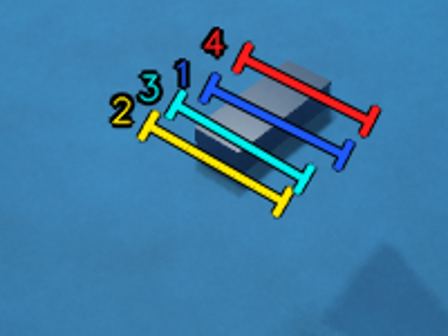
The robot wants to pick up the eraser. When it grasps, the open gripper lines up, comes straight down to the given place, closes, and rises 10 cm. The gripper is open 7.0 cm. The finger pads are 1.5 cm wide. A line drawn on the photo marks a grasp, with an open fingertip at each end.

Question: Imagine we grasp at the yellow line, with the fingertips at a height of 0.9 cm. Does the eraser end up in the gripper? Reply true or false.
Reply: false
